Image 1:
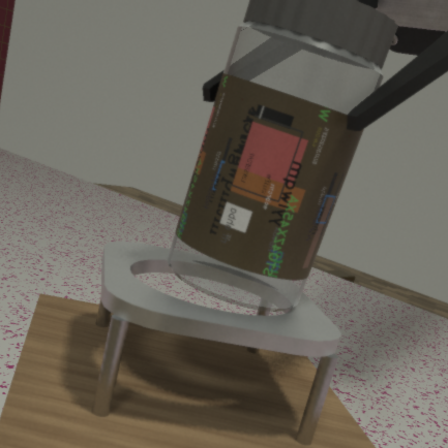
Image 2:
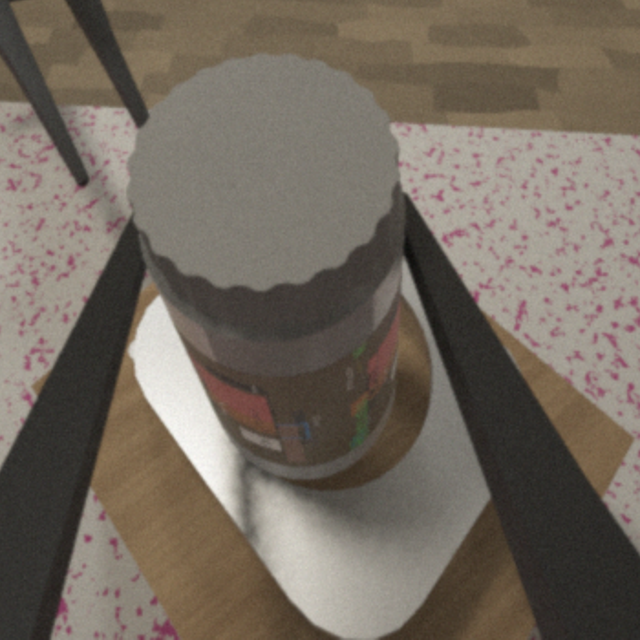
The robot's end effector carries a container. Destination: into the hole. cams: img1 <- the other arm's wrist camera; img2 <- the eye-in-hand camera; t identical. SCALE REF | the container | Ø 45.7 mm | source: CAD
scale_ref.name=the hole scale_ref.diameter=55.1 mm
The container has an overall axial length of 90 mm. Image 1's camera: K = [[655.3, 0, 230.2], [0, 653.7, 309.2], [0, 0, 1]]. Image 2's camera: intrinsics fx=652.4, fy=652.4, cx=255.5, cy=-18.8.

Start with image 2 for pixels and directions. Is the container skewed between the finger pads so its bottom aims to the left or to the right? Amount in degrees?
7° right

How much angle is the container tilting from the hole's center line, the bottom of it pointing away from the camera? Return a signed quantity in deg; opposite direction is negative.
+1

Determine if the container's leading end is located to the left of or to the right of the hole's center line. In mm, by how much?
4.8 mm left

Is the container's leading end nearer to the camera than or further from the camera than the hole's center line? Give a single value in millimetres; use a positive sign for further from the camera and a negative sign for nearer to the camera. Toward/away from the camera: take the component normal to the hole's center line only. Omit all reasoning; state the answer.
-4.0

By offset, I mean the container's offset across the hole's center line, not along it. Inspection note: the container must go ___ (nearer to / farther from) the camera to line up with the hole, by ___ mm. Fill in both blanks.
Farther from, 4.0 mm

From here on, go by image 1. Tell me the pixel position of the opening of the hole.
(212, 285)

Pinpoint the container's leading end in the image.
(231, 284)

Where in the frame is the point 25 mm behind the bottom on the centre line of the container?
(255, 213)

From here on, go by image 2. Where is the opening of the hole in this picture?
(321, 355)

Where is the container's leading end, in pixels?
(301, 368)

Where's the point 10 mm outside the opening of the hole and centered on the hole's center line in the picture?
(322, 339)

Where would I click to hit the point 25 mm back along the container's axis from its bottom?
(293, 325)

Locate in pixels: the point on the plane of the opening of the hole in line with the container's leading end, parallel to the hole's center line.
(301, 370)

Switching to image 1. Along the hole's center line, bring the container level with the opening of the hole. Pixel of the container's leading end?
(230, 289)
